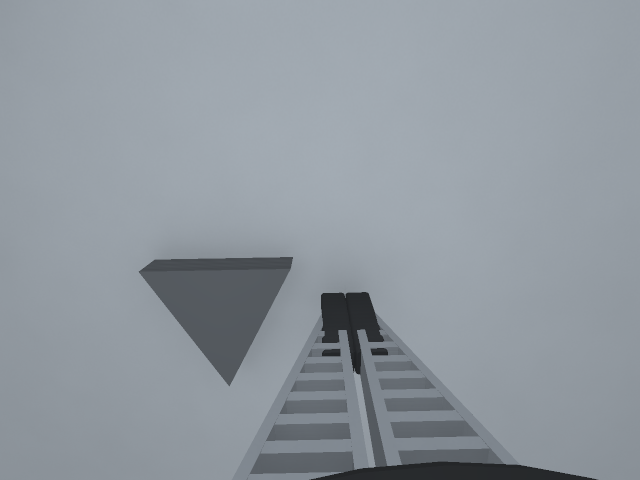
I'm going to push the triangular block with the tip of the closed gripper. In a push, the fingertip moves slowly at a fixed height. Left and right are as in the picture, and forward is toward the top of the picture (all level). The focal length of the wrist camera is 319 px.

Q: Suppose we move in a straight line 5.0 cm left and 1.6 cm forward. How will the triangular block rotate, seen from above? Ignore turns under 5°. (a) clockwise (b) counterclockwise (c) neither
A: b

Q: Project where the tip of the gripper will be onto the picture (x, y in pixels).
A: (222, 266)

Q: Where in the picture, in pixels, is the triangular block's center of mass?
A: (224, 304)

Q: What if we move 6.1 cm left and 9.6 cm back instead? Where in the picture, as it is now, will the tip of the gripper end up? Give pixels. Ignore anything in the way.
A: (221, 470)
